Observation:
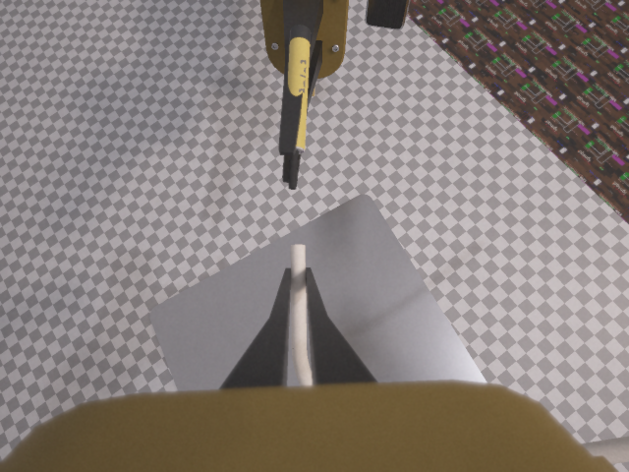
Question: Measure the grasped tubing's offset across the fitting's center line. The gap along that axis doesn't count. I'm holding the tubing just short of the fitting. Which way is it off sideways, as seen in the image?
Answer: Right.

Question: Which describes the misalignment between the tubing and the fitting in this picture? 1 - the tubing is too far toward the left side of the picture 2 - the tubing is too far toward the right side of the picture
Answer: 2

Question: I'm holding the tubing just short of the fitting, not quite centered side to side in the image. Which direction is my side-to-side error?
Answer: Rightward.

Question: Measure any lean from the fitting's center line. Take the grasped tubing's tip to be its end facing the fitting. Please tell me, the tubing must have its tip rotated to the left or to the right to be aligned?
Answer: To the right.

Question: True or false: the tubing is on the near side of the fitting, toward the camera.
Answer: False
